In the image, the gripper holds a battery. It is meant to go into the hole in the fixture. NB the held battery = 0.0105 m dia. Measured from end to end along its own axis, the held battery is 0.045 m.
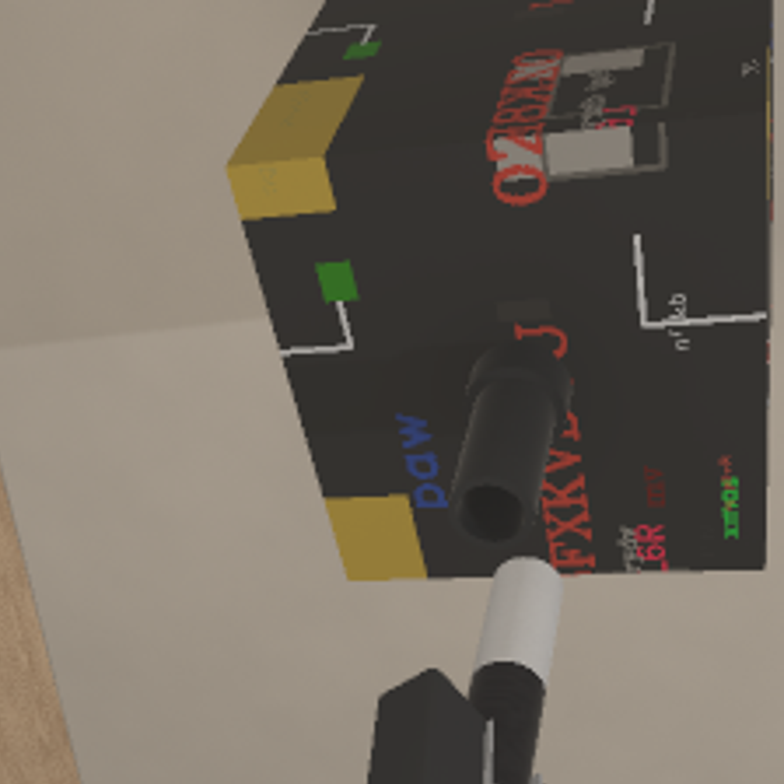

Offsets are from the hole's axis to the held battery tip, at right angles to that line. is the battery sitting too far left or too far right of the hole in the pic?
too far right

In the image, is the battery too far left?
No

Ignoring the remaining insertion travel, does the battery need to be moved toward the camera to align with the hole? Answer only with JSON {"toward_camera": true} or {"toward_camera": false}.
{"toward_camera": false}

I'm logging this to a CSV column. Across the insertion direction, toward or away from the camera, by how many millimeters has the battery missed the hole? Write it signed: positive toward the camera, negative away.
7.8
